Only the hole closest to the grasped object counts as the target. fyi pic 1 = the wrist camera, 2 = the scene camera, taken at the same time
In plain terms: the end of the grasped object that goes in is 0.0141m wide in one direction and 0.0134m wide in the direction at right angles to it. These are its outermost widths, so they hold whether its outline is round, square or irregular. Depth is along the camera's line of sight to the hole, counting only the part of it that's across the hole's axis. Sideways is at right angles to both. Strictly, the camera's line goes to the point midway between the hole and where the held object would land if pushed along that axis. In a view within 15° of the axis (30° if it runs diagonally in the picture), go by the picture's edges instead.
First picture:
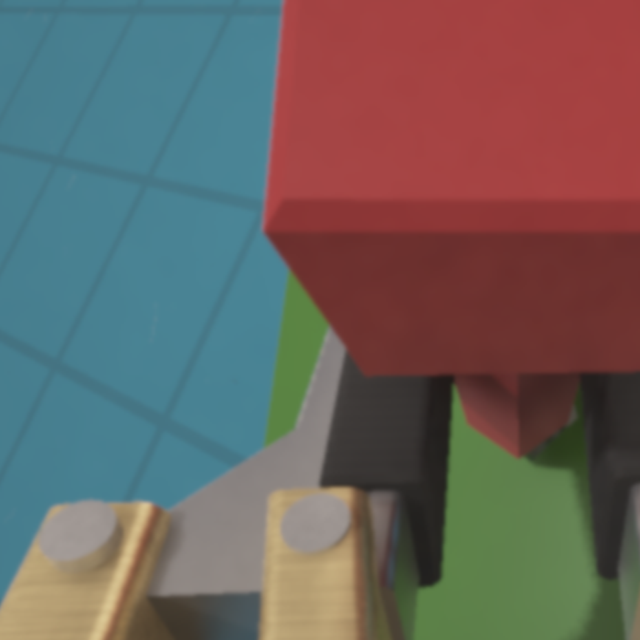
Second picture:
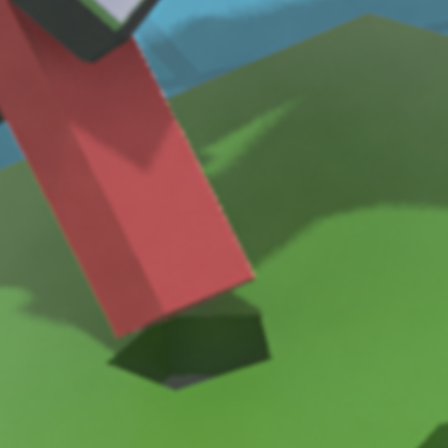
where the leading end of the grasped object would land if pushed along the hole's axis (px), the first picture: [533, 414]
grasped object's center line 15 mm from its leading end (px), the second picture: [119, 158]
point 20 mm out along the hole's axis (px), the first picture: [446, 368]
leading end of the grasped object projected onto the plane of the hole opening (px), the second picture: [201, 343]
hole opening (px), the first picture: [531, 407]
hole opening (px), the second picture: [195, 348]
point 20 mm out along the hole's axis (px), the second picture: [158, 155]
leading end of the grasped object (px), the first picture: [517, 407]
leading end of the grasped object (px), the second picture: [193, 304]
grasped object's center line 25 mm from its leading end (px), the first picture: [517, 358]
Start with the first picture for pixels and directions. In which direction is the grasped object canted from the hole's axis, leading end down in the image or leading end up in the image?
down
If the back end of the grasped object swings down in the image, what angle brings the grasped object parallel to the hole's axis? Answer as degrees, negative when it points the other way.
11
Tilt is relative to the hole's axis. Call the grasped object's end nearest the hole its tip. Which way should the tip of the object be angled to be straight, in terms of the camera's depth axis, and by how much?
Toward the camera, 31°
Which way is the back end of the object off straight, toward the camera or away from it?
Toward the camera, by 31°.
